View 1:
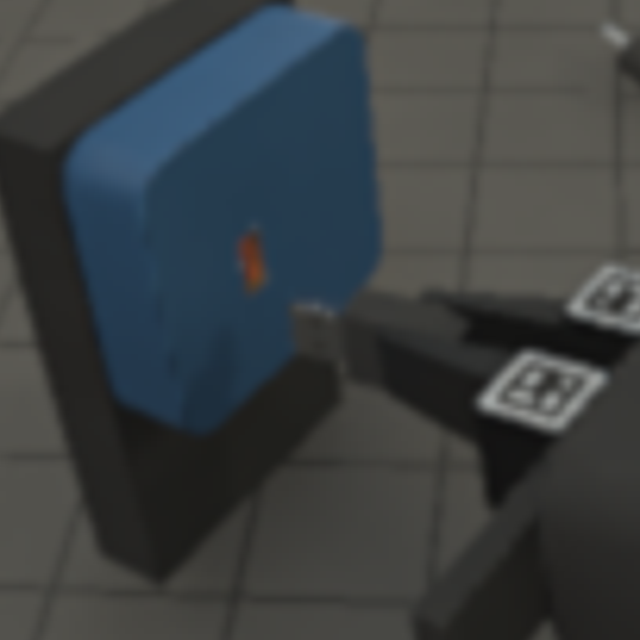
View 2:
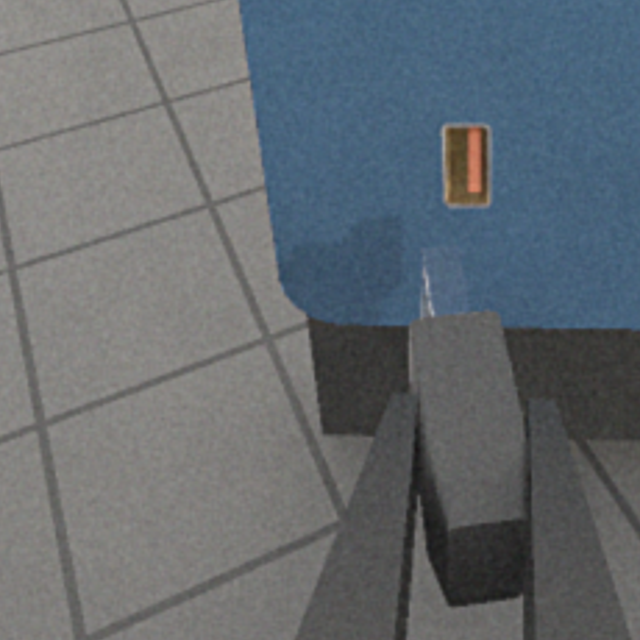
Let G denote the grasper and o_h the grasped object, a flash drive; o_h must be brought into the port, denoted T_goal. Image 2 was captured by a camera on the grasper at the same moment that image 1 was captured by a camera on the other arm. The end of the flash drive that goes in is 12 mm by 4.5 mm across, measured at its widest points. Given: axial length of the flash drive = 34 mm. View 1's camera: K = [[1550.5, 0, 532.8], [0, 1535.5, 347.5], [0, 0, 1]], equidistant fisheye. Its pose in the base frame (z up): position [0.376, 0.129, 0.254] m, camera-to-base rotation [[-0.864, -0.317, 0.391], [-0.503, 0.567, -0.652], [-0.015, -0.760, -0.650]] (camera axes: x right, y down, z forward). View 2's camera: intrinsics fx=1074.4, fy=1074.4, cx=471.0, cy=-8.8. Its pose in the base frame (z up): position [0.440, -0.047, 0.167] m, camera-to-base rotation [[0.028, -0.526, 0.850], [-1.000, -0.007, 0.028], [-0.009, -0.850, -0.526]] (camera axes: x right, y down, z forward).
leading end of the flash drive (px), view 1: [295, 321]
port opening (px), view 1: [252, 262]
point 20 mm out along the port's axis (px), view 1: [337, 293]
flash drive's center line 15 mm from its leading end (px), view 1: [367, 337]
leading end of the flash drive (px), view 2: [439, 282]
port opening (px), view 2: [466, 166]
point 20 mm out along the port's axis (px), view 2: [461, 290]
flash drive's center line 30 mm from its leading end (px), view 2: [479, 519]
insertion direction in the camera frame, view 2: [0.03, -0.53, 0.85]
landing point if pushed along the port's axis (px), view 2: [444, 213]
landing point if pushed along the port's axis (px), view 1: [248, 302]

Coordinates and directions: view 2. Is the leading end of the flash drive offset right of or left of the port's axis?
left

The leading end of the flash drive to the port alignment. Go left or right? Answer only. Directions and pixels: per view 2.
right

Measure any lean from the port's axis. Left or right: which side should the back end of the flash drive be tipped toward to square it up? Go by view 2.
Left

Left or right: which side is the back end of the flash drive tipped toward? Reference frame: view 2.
Right

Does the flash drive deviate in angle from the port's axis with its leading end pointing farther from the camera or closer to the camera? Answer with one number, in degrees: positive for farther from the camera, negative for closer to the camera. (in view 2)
1

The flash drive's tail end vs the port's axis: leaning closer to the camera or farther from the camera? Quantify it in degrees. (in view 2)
closer, 1 degree

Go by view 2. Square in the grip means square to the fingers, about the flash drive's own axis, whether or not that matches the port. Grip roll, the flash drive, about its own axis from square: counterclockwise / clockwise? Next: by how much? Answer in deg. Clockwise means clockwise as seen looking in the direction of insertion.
0 degrees

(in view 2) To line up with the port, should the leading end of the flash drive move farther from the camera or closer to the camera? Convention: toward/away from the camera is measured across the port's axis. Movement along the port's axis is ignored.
closer

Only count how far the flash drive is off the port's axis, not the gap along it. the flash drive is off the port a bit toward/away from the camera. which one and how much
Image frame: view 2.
away, 8 mm

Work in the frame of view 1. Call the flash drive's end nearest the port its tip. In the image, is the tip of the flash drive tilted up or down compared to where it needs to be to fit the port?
down

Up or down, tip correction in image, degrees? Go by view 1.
Up 8°
